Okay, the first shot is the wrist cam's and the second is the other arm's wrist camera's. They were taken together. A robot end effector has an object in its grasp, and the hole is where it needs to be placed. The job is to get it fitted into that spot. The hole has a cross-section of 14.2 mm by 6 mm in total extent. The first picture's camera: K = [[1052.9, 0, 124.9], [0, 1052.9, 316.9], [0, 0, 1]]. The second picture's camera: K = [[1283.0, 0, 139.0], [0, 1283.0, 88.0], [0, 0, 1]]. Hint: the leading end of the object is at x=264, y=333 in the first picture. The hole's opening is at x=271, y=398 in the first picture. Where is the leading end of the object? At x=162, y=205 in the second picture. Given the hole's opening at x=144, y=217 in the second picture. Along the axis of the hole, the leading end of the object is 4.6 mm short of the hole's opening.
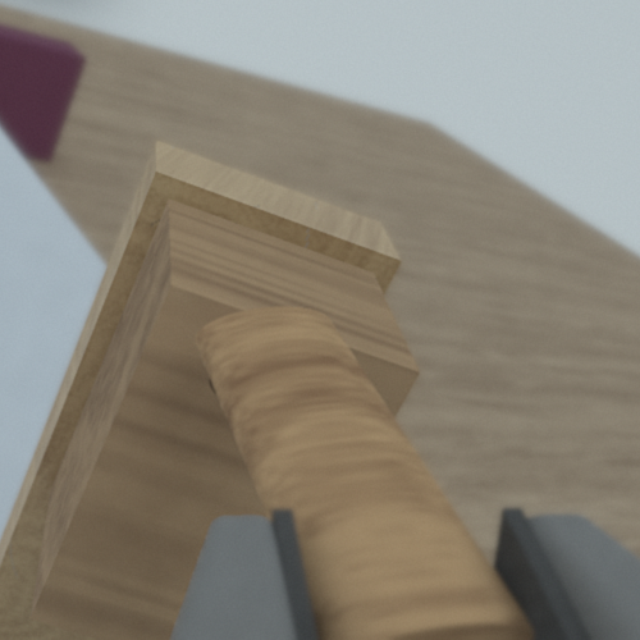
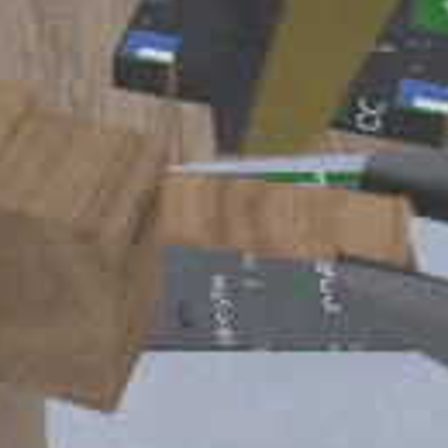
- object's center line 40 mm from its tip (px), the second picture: x=396, y=233
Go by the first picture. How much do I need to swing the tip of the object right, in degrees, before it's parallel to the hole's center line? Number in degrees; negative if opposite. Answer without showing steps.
9
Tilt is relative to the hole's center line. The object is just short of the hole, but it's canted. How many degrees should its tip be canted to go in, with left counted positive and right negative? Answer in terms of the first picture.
-9°
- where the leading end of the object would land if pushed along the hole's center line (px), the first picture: x=260, y=313
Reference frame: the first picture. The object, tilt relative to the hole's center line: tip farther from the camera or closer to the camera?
closer
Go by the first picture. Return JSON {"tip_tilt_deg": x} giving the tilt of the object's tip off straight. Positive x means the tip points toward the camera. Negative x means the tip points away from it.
{"tip_tilt_deg": 6}
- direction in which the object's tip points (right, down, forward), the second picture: [-0.99, -0.11, 0.09]
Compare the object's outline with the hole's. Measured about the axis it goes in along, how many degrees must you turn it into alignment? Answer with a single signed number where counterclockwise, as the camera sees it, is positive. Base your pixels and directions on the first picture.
-22 degrees
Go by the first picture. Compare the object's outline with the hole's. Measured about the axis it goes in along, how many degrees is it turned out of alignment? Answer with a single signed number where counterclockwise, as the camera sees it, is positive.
+22 degrees
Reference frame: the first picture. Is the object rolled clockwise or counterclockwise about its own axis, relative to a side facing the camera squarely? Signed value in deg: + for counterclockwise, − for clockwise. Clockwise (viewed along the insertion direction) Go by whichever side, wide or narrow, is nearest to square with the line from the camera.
-26
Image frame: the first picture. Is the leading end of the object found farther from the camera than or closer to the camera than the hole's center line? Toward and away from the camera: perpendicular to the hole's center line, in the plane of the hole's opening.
closer
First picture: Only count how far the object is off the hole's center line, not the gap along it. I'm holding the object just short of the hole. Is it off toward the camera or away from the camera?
It's off toward the camera.
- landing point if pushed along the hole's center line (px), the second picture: x=137, y=199
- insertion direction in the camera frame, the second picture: [-0.94, -0.22, 0.25]
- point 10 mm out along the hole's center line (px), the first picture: x=281, y=448
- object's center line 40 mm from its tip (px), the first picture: x=425, y=635
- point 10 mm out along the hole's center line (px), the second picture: x=197, y=231
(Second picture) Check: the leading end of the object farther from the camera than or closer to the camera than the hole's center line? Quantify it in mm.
closer, 10 mm
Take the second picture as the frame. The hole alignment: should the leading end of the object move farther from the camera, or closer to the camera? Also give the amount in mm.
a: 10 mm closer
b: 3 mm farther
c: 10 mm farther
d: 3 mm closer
c
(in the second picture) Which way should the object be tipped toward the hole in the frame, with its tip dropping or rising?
rising
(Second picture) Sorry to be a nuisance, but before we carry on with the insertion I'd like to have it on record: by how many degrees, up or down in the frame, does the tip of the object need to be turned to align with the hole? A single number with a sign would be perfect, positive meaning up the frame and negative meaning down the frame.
+7°
